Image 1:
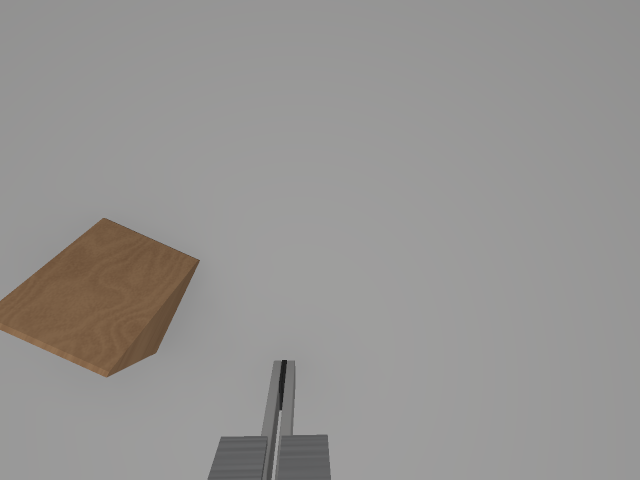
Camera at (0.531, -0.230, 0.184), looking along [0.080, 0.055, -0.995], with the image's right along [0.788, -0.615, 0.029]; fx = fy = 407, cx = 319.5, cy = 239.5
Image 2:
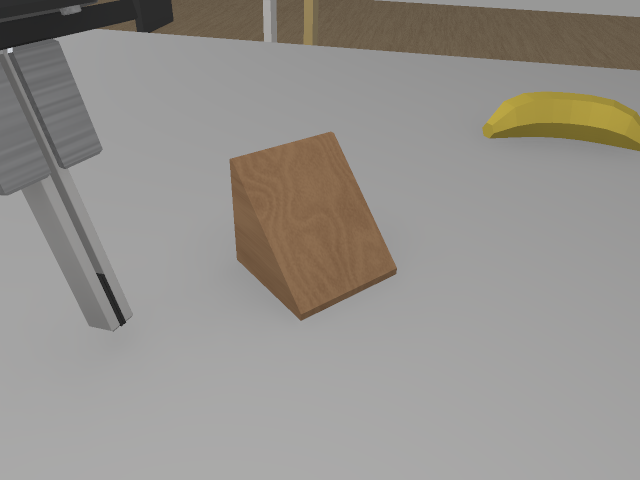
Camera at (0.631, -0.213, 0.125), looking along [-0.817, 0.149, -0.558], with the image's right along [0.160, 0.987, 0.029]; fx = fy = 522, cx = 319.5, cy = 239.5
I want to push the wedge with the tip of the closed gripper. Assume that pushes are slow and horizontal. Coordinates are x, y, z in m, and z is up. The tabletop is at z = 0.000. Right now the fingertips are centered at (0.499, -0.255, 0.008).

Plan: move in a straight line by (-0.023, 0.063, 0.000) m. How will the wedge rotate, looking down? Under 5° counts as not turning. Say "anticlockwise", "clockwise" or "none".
anticlockwise
